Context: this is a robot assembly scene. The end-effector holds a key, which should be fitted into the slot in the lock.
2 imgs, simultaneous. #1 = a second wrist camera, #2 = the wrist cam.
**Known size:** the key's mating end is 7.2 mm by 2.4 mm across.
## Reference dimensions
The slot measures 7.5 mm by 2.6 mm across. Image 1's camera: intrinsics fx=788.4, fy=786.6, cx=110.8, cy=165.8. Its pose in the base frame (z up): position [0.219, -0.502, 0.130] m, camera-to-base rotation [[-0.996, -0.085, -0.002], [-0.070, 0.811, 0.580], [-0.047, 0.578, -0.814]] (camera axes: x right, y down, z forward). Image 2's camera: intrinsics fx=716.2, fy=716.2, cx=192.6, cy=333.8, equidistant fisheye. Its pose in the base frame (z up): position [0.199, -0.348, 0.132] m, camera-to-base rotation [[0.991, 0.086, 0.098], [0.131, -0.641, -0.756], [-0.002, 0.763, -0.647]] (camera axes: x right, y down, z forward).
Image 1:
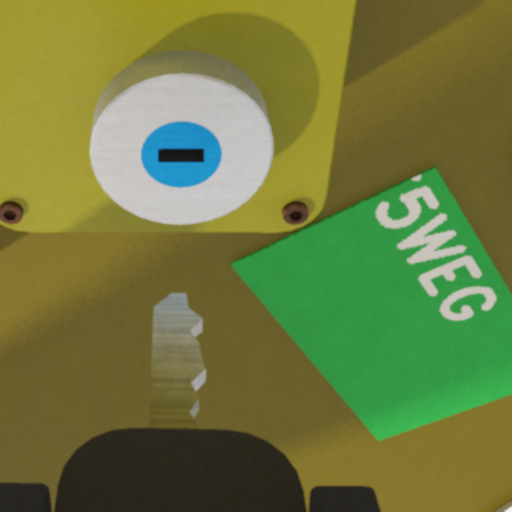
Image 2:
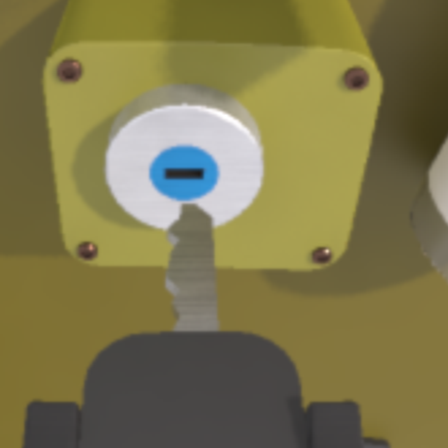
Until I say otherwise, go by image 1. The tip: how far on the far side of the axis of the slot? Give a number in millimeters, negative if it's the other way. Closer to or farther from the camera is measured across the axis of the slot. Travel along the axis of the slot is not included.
+10
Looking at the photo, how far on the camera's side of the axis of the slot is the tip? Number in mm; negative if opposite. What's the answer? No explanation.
-10
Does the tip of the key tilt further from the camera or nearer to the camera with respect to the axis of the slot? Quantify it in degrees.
4° further
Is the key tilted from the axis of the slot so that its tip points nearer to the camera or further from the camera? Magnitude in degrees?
4° further
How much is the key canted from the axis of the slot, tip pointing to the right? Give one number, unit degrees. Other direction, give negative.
+1
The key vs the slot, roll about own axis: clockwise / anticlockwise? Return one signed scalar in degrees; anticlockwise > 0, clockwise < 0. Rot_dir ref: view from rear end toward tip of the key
+1
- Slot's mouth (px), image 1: [181, 155]
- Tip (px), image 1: [178, 299]
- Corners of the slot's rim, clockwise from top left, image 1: [158, 148], [204, 148], [203, 161], [158, 162]
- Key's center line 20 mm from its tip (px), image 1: [179, 405]
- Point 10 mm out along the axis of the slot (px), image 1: [182, 192]
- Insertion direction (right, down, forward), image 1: [0.05, -0.58, 0.81]
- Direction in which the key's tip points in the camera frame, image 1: [0.07, -0.53, 0.85]
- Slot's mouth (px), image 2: [184, 173]
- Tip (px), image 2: [188, 209]
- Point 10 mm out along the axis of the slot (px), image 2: [183, 207]
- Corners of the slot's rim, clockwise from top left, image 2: [164, 167], [204, 168], [203, 179], [164, 178]
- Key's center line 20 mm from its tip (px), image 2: [190, 309]
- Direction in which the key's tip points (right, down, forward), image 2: [-0.02, -0.80, 0.60]
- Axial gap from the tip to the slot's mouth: 23 mm
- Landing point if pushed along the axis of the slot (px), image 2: [189, 128]
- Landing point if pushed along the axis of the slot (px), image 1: [175, 204]
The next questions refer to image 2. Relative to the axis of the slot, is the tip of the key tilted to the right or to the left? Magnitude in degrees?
1° left
